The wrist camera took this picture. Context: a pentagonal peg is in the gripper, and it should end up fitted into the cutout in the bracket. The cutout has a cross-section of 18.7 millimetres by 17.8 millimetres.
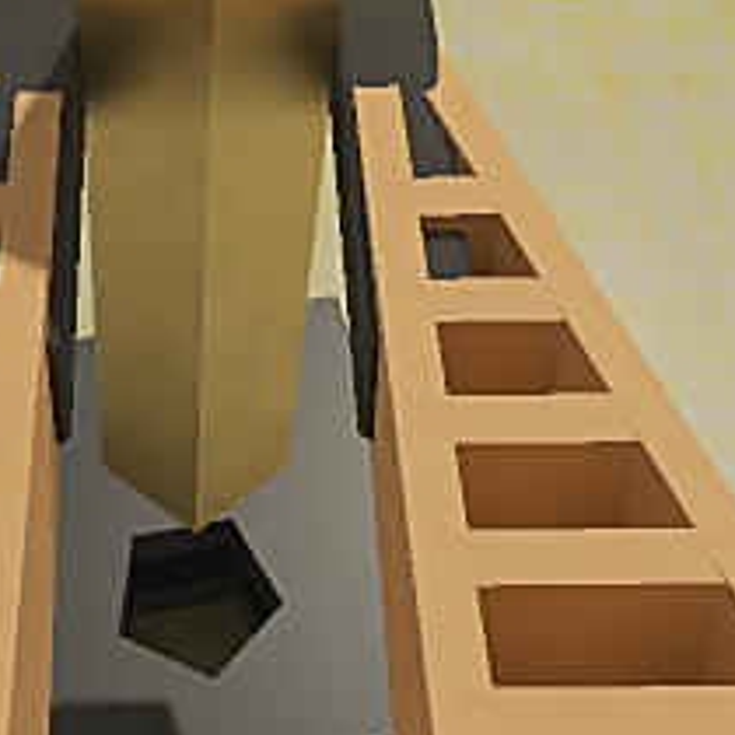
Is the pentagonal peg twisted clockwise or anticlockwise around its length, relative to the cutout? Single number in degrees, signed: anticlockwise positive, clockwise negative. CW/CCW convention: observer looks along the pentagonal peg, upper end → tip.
-11
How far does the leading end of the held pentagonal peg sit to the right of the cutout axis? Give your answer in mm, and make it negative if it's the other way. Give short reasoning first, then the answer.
Tip at (194, 440), cutout at (195, 593)
Gap along the axis ≈ 32.1 mm
Pushed straight in, it lands at (195, 592)
Its miss has a component of 0.1 px to the left
Scale that way ≈ 8.97 px/mm
Offset = 0.1 / 8.97 = 0.0 mm
So: 0.0
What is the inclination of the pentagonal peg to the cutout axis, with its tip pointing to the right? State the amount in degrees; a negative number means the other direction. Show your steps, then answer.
Tip at (194, 440)
50 mm back along its center line: (202, 170)
If it were straight, that would be at (191, 121)
The difference has a component of 10.9 px to the right
At about 12.2 px/mm, that's 10.9 / 12.2 = 0.9 mm
Its upper end leans asin(0.9 / 50) = 1° that way, so its tip points to the left
So: -1
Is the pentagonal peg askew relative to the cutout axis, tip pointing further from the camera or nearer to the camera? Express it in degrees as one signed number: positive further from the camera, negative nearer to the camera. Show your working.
If it were straight, the pentagonal peg would be seen about 30° from end-on
It's seen about 25° from end-on
Its upper end leans 30 - 25 = 5° nearer to the camera, so its tip points further from the camera
So: 5
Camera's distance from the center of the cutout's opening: 23.0 cm
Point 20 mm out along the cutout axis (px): (195, 502)
